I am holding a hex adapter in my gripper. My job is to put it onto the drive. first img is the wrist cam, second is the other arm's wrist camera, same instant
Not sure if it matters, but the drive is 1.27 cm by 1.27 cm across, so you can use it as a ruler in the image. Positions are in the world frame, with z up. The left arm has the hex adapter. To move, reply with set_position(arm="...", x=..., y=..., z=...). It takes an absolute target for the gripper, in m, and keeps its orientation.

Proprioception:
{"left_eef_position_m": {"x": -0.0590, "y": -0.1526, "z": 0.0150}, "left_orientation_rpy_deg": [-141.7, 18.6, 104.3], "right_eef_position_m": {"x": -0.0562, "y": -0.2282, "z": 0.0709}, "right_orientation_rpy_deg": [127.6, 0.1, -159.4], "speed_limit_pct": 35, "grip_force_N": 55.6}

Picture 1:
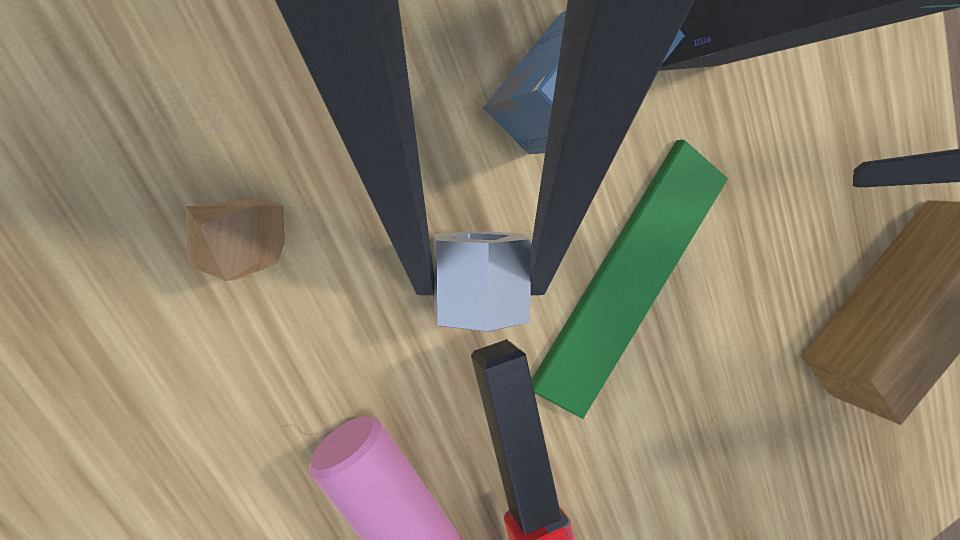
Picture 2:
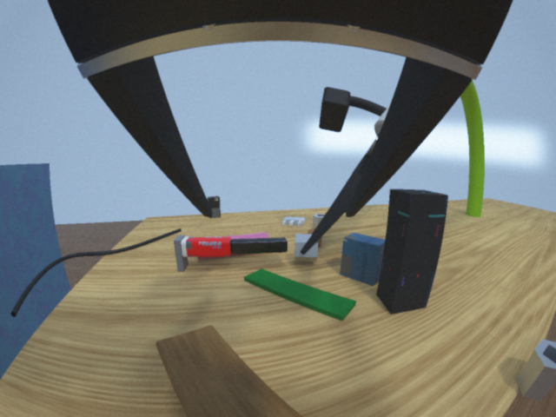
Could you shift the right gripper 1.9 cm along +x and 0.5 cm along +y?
set_position(arm="right", x=-0.0372, y=-0.2232, z=0.0709)
